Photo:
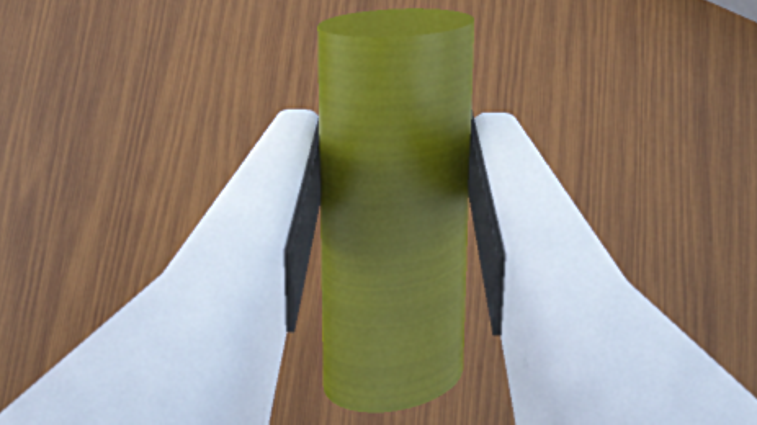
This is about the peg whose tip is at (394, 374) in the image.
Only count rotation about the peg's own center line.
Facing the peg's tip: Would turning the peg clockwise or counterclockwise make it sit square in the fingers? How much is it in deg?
19° counterclockwise
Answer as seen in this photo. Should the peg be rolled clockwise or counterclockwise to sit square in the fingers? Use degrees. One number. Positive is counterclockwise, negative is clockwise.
-19
